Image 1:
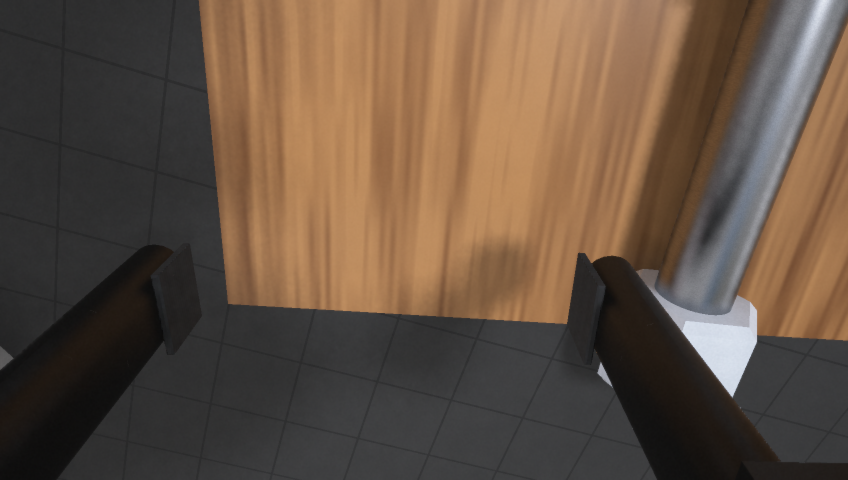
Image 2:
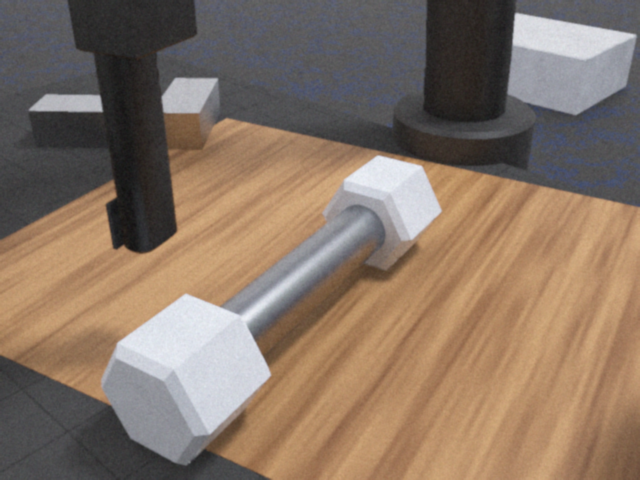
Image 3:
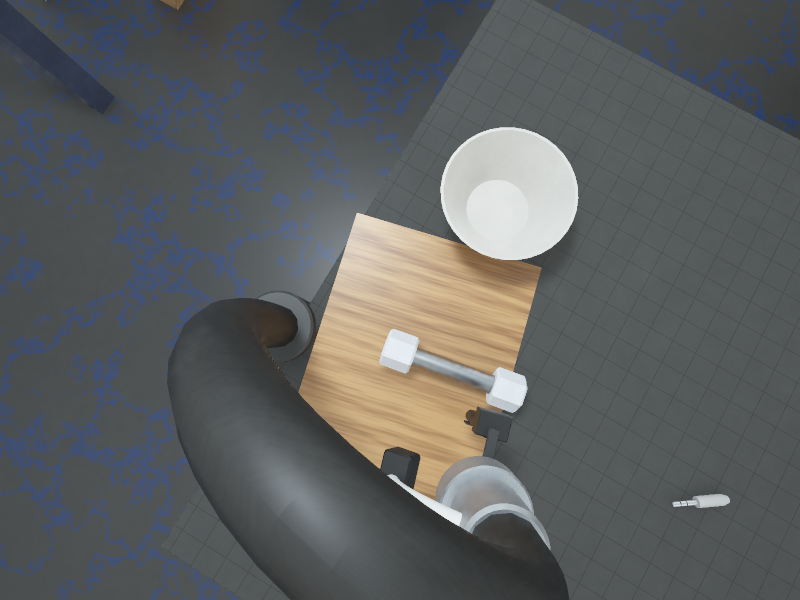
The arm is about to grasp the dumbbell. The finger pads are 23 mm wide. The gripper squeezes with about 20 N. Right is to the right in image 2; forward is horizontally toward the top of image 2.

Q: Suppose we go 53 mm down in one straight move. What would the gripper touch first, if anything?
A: The table
